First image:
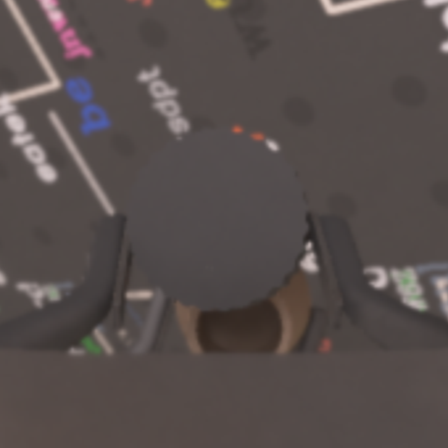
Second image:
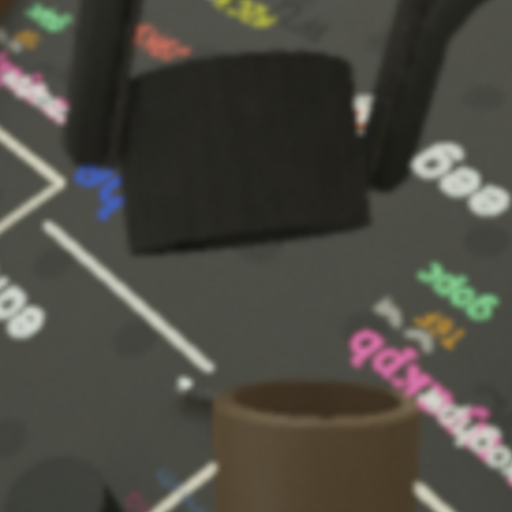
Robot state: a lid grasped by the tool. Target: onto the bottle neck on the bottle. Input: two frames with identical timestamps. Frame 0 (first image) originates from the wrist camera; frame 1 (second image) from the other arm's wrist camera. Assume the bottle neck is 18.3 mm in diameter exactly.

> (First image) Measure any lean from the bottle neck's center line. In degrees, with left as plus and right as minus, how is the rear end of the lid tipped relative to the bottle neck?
+4.9°

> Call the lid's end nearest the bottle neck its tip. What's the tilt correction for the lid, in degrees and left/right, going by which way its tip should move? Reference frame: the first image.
4.9° left

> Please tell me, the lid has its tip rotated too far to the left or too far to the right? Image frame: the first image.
Too far to the right.

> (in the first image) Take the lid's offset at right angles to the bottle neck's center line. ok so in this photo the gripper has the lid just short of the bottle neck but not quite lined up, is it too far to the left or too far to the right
too far to the left

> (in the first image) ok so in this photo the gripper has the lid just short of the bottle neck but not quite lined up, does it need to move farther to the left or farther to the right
farther to the right

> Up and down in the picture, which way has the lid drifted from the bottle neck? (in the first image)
Up

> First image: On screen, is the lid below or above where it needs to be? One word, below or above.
above

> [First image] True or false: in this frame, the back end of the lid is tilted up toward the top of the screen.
True

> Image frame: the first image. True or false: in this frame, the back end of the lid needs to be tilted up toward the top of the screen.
False
